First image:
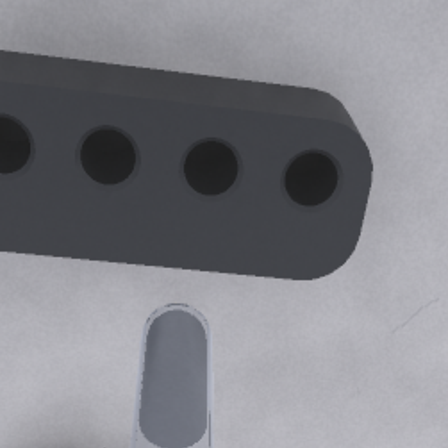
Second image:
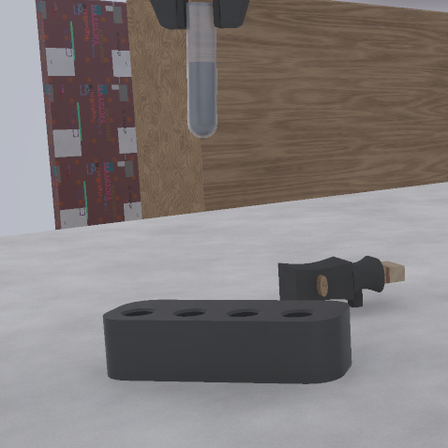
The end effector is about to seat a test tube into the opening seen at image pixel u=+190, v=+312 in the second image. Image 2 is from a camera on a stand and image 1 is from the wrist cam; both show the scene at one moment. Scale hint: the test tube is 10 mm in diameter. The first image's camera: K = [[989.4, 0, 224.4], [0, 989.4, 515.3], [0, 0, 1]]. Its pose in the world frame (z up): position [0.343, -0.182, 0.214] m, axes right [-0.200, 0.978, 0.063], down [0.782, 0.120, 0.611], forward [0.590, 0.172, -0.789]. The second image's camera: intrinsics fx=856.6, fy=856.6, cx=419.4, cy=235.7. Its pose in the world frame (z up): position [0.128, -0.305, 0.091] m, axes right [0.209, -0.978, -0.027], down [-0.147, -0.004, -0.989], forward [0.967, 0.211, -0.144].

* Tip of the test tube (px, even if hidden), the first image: [177, 322]
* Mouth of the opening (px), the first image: [211, 170]
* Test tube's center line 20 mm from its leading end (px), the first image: [174, 396]
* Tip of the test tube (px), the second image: [202, 137]
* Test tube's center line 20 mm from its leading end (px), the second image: [202, 79]
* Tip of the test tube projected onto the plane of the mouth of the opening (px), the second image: [213, 311]
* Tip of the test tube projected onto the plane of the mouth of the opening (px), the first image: [169, 175]
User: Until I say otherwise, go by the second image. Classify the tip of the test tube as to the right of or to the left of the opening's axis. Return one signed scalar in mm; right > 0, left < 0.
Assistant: 8.1
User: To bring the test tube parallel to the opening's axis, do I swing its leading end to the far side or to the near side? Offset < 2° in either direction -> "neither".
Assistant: neither
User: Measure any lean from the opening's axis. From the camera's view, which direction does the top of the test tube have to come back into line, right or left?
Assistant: Left
